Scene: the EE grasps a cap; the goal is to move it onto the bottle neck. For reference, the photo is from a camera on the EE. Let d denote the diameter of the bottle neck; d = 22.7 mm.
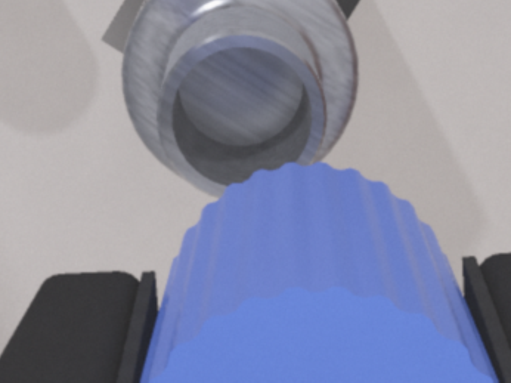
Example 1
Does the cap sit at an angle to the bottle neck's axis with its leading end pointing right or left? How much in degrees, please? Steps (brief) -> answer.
Leading end at (310, 310)
10 mm back along its center line: (314, 368)
If it were straight, that would be at (320, 372)
The difference has a component of 5.8 px left
At about 11.6 px/mm, that's 5.8 / 11.6 = 0.5 mm
Its back end leans asin(0.5 / 10) = 3° that way, so its leading end points right
Final answer: 3° right
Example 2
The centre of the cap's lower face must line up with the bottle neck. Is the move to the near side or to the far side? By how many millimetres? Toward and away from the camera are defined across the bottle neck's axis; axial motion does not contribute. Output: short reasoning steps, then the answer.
Leading end at (310, 310), bottle neck at (241, 117)
Gap along the axis ≈ 32.1 mm
Pushed straight on, it lands at (289, 179)
Its miss has a component of 67.1 px to the far side
Scale that way ≈ 7.57 px/mm
Offset = 67.1 / 7.57 = 8.9 mm
Final answer: 8.9 mm to the near side
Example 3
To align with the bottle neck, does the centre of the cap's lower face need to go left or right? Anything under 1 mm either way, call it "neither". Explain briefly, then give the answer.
Leading end at (310, 310), bottle neck at (241, 117)
Gap along the axis ≈ 32.1 mm
Pushed straight on, it lands at (289, 179)
Its miss has a component of 41.2 px right
Scale that way ≈ 7.55 px/mm
Offset = 41.2 / 7.55 = 5.5 mm
Final answer: Left
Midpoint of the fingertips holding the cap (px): (312, 332)
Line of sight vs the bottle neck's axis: 18°
